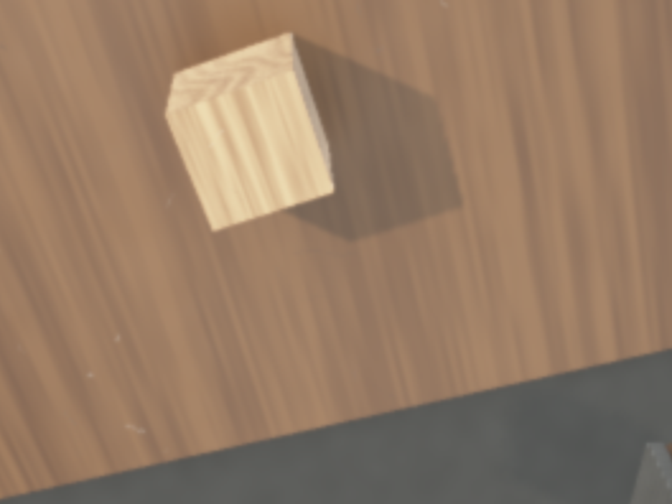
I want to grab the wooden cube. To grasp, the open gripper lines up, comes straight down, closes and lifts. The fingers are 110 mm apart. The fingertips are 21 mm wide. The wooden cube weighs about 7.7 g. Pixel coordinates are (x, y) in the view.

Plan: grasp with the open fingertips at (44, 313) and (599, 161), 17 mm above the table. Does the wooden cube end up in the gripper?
No.
